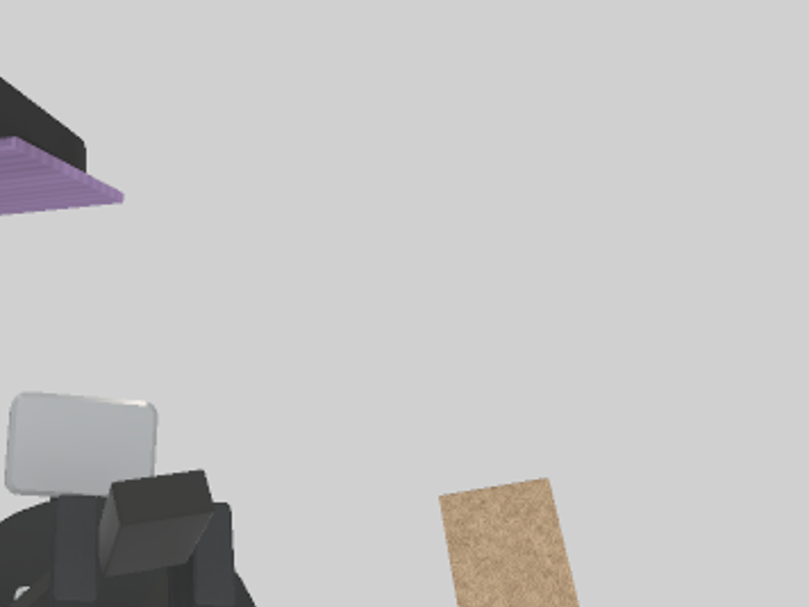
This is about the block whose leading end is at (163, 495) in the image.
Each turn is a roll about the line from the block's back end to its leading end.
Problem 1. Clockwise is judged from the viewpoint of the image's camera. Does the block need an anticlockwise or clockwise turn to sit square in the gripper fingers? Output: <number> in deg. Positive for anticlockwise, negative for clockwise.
-12
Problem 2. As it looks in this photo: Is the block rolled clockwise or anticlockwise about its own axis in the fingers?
Anticlockwise
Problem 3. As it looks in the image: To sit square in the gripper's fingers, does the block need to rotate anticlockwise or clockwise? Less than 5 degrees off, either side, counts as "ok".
Clockwise
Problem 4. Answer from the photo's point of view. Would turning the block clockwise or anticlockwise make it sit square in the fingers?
Clockwise
